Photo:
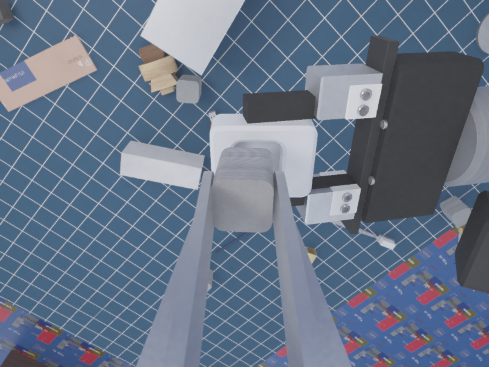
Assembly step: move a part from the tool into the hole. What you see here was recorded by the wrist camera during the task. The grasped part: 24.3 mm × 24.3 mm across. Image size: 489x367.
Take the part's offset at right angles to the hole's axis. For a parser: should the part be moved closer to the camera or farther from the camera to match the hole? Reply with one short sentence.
It should be moved farther from the camera.
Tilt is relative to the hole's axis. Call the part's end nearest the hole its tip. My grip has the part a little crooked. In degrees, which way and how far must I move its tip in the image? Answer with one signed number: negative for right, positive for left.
3°
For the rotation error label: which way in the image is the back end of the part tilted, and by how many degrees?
Left, 3°
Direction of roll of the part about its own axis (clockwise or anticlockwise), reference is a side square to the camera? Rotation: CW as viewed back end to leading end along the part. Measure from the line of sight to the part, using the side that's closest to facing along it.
Anticlockwise
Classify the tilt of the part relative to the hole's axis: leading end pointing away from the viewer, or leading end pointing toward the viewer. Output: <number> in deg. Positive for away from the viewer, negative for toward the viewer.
3
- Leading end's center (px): (246, 171)
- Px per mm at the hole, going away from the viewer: 1.7
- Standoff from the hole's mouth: 14.4 mm
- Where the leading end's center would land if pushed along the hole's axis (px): (246, 157)
